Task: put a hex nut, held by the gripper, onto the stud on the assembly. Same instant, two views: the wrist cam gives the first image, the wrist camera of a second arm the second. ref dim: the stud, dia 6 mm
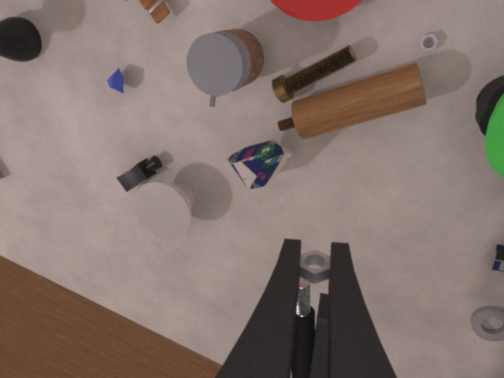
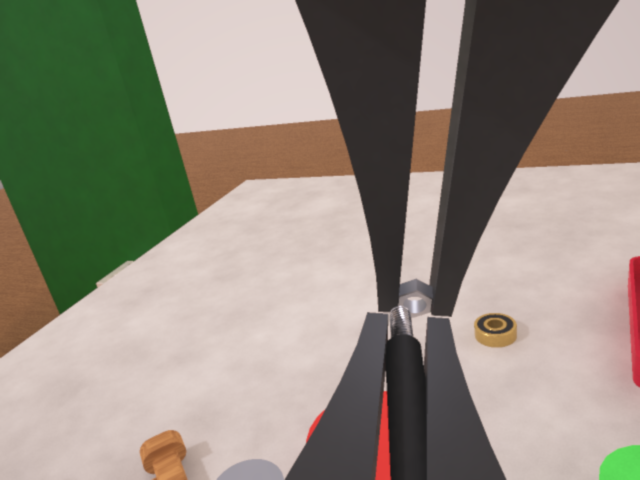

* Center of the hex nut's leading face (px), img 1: (314, 271)
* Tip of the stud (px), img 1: (301, 282)
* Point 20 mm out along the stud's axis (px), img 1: (300, 233)
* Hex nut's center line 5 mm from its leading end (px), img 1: (315, 261)
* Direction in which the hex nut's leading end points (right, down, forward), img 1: [0.05, 0.81, 0.59]
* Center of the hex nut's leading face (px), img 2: (414, 305)
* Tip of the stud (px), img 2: (400, 314)
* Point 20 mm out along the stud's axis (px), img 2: (396, 273)
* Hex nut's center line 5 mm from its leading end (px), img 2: (414, 292)
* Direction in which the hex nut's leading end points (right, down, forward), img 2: [-0.12, 0.62, -0.78]
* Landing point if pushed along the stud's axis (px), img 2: (416, 315)
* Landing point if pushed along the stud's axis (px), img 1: (314, 282)
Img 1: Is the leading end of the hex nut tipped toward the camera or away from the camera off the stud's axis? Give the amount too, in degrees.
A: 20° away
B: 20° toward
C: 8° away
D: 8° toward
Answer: C
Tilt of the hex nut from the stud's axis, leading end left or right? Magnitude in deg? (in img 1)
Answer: 2° left
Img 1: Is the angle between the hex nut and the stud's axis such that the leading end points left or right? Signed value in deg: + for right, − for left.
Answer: -2
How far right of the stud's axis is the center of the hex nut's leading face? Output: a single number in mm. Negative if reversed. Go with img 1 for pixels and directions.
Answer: 4.4
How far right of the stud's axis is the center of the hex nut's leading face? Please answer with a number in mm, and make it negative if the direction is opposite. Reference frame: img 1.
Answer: 4.4
